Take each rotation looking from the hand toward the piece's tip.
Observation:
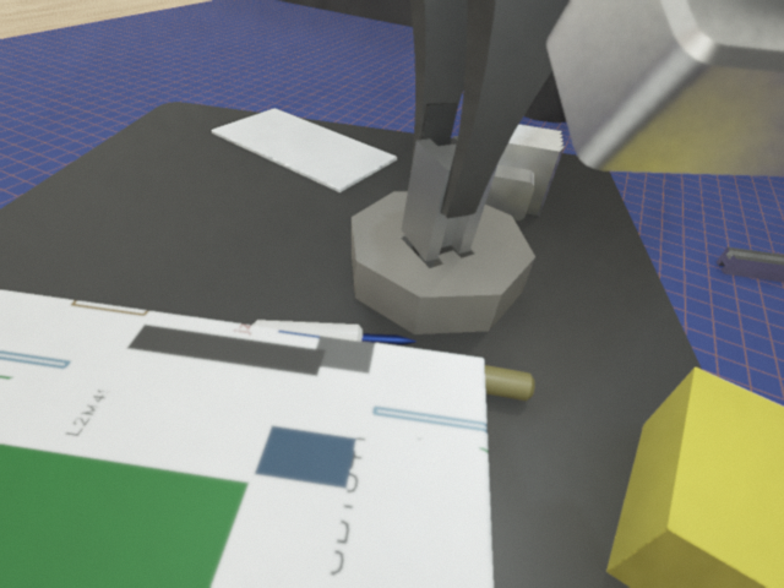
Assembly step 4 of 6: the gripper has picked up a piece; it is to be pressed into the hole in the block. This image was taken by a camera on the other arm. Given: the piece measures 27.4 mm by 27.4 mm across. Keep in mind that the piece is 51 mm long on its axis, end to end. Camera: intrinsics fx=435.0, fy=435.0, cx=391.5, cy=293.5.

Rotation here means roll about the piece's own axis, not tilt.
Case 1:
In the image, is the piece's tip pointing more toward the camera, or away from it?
Away
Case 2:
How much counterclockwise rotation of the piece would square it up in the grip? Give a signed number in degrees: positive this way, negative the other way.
-4
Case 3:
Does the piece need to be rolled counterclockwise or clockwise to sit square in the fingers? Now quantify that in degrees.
Clockwise, 4°
